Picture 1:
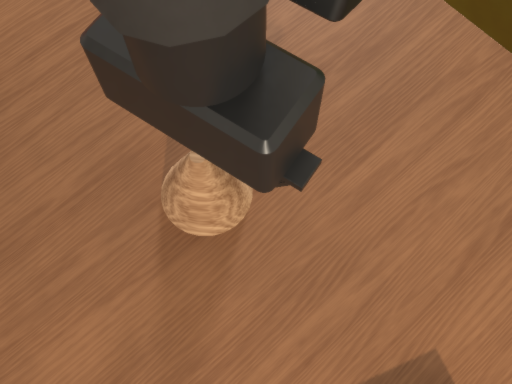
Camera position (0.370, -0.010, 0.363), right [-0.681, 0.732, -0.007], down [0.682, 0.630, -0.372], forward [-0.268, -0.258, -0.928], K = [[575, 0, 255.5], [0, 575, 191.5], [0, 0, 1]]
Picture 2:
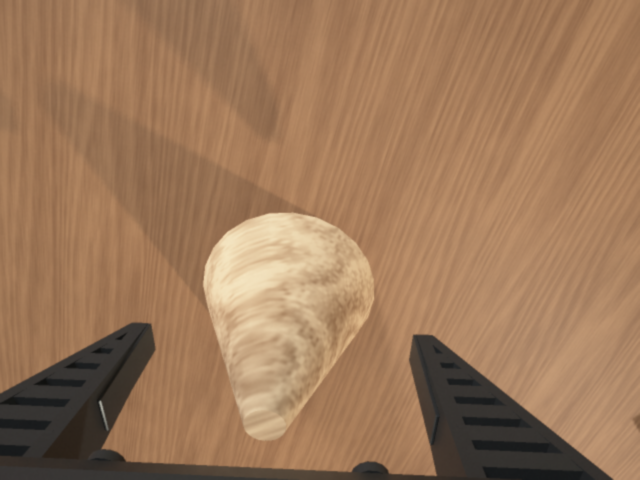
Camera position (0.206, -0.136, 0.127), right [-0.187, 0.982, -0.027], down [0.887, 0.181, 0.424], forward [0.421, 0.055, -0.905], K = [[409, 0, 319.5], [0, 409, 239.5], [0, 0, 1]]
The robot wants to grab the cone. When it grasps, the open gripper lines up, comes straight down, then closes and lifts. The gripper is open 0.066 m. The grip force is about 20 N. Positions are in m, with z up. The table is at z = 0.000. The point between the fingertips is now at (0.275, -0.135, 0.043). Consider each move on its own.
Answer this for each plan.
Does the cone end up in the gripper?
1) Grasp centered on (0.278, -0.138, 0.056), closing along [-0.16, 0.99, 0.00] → No
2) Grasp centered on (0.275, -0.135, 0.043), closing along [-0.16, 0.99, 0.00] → No
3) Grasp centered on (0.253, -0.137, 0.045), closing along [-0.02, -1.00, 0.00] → No
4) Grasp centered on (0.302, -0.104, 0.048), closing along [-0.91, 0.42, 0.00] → No
